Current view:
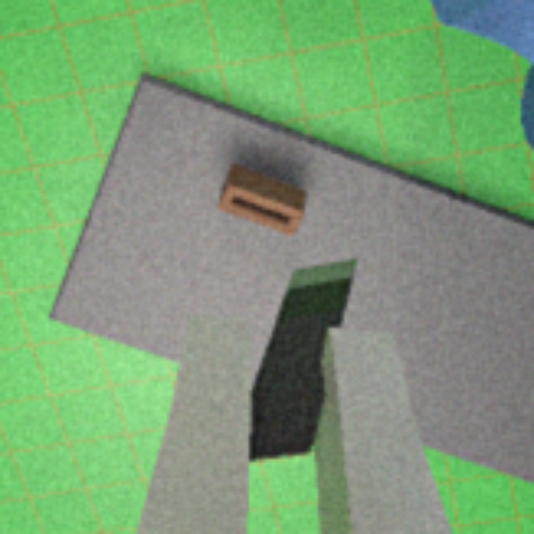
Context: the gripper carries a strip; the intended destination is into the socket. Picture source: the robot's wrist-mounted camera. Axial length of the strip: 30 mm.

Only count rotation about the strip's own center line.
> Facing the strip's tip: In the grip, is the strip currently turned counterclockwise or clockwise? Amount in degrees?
clockwise, 26 degrees
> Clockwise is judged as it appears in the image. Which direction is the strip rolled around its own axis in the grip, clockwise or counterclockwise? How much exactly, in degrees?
counterclockwise, 26 degrees
